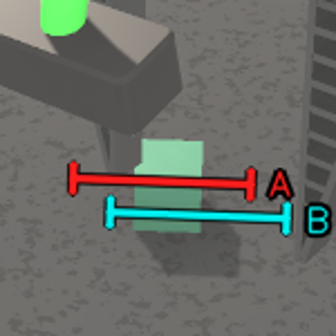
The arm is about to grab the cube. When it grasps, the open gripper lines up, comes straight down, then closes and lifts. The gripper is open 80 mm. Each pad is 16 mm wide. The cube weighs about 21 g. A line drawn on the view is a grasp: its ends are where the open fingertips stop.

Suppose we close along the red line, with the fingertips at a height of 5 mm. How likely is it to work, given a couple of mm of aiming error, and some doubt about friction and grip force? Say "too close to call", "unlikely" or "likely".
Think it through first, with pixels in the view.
Open fingertips: [73, 178] and [250, 184]
Way in: clear.
The fingers overlap it by 24 mm from their tips.
Width at the pads: 28 mm
Once gripped, the pads press on it head-on.
Weight: about 21 g
Center of mass: [168, 185], 13 mm horizontally from the middle of where it's gripped
The pads can hold that.
Answer: likely
